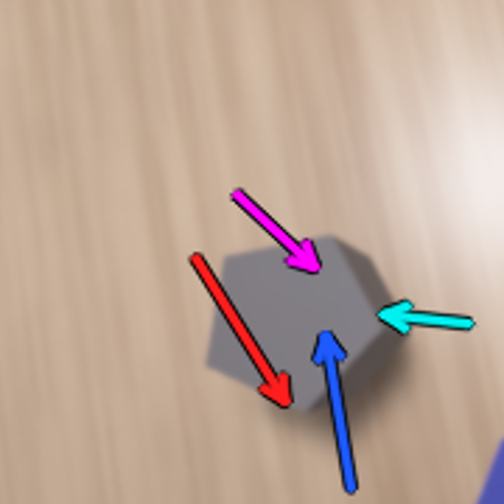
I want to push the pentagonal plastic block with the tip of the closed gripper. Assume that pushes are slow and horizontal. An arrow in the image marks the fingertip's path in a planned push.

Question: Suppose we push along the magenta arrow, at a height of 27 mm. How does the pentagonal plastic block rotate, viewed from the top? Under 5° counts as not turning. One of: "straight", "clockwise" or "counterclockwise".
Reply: clockwise
